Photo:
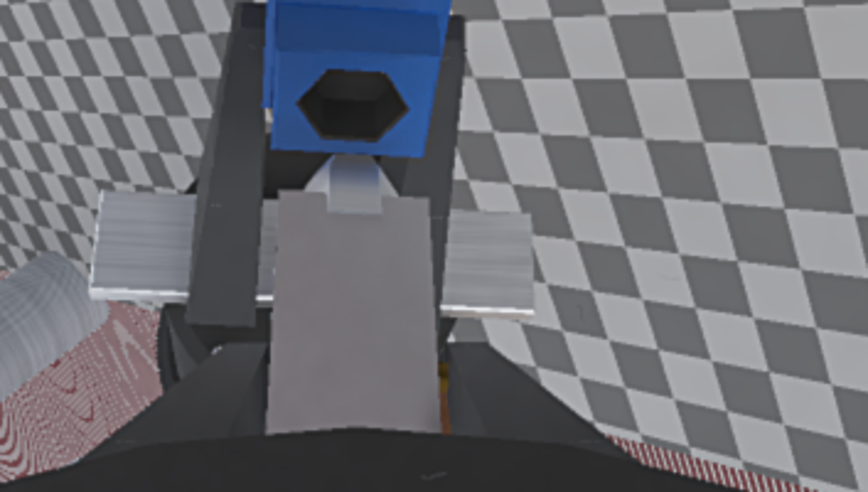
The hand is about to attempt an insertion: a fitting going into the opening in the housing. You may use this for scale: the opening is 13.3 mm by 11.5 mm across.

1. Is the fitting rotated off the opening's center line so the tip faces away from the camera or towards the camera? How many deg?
0°
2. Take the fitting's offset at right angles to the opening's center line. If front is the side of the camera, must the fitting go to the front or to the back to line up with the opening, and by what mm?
To the front, 5 mm.
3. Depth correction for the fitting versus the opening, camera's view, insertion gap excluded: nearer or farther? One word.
nearer
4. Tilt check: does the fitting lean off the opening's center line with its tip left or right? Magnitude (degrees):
0°
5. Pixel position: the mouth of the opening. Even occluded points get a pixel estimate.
x=353, y=106
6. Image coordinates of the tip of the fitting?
x=351, y=174
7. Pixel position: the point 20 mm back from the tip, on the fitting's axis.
x=350, y=310
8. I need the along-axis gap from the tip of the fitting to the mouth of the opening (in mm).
7
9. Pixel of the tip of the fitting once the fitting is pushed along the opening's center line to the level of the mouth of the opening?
x=351, y=133
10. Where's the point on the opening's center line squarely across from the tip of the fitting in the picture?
x=353, y=147
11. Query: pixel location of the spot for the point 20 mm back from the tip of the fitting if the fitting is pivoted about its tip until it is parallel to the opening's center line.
x=350, y=310
